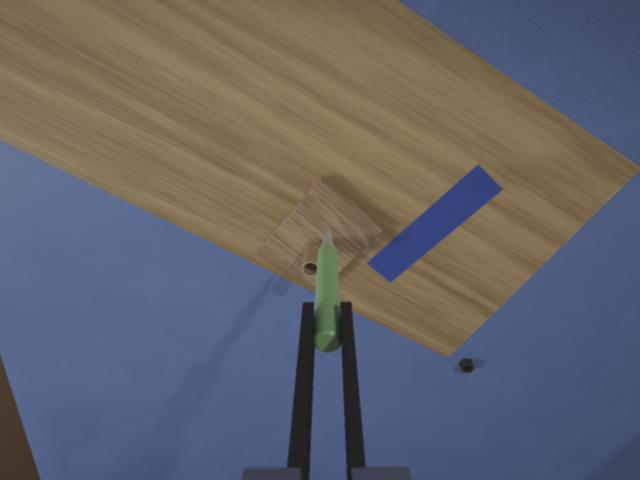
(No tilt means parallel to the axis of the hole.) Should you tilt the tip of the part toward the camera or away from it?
toward
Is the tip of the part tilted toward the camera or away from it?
away
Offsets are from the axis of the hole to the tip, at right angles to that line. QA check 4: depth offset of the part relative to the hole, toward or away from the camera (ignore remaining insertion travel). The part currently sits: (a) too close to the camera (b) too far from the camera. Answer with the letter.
a
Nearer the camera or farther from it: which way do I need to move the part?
Farther from it.
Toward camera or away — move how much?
42 mm away from the camera.
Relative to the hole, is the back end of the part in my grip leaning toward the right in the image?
Yes
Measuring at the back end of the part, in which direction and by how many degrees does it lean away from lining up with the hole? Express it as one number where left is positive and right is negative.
-1.6°
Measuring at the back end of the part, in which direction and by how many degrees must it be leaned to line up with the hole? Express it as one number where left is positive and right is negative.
+1.6°
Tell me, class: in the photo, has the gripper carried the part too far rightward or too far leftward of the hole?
It has carried it too far rightward.
